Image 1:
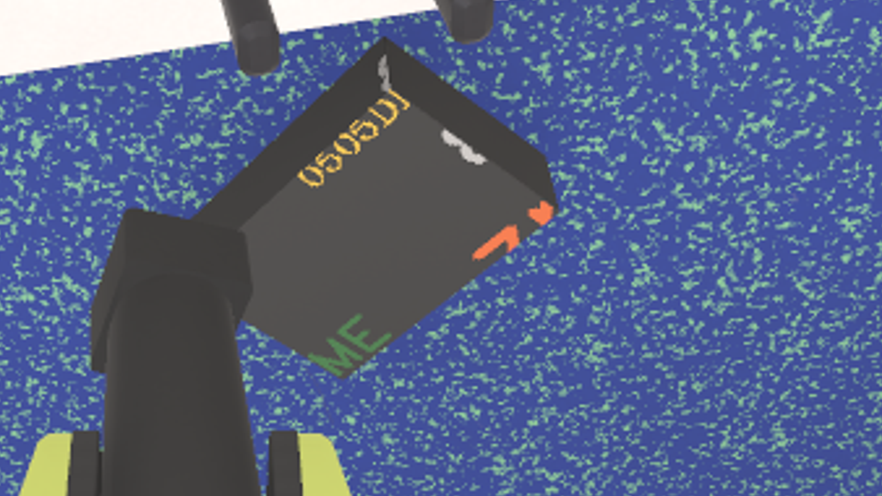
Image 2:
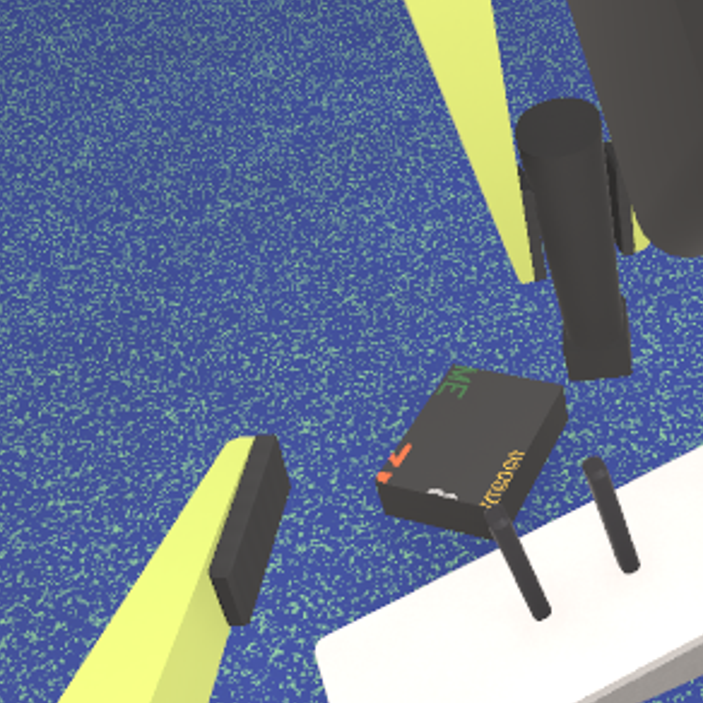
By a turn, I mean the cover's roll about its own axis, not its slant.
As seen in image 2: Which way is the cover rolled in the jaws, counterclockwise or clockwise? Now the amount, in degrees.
clockwise, 17°
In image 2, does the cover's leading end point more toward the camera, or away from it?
away
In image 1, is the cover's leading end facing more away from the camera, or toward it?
away
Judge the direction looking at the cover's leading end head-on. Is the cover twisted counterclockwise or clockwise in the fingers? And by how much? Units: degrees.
counterclockwise, 17°
